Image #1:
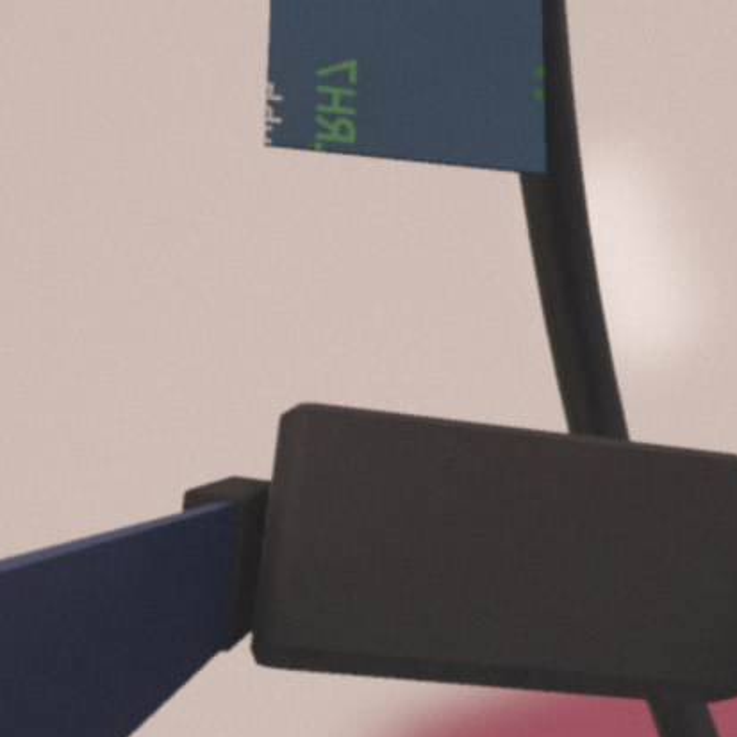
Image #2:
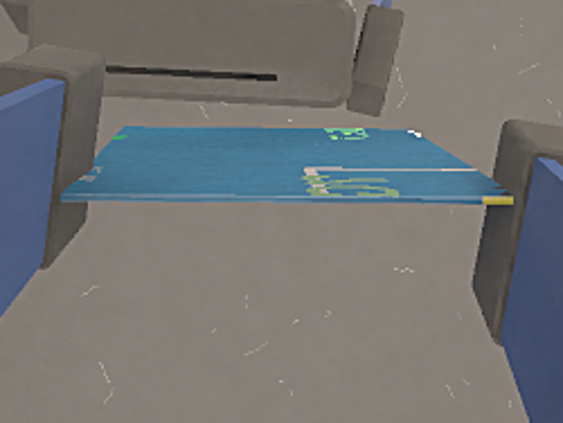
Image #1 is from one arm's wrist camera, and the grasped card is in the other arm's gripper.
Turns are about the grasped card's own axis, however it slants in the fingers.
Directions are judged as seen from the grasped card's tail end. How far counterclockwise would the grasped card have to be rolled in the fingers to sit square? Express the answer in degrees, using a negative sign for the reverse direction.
-8.3
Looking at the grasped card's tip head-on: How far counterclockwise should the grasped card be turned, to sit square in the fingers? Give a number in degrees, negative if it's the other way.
8.3
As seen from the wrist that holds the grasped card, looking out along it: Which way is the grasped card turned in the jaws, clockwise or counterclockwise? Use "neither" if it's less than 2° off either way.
Counterclockwise
